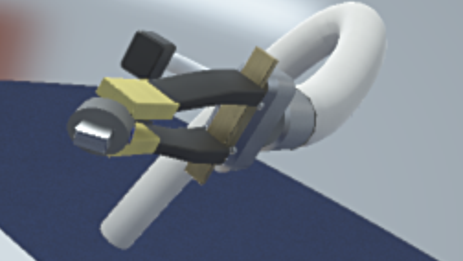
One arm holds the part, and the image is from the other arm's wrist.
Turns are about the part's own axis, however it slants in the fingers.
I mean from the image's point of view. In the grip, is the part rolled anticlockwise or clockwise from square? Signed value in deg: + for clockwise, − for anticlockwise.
-11.8

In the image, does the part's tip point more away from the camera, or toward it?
Toward

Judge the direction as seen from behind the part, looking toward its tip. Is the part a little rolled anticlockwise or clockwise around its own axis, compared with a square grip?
Clockwise

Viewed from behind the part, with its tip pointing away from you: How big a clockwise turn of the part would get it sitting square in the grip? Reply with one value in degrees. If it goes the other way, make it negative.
-11.8
